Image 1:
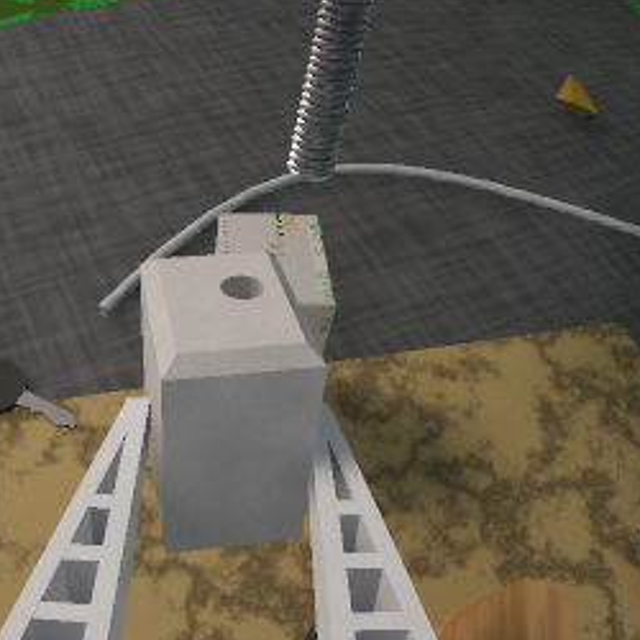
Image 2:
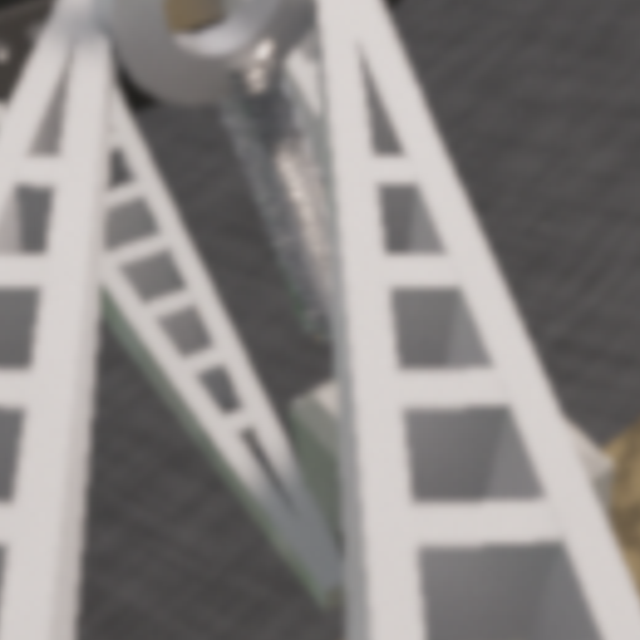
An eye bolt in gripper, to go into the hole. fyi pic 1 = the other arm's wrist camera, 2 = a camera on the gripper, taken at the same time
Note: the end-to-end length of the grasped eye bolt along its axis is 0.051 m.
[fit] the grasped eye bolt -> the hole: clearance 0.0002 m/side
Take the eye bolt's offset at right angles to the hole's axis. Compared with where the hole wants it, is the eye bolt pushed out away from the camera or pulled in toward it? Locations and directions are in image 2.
Pushed out

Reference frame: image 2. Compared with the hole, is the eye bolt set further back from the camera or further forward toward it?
Further back

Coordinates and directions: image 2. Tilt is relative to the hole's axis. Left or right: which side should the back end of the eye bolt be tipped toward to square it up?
Right

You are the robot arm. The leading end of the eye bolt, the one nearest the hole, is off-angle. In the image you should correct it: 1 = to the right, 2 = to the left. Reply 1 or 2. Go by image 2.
2

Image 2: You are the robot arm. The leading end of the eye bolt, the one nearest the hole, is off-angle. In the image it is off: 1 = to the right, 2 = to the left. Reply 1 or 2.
1

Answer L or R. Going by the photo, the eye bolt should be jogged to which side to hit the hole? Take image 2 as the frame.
R
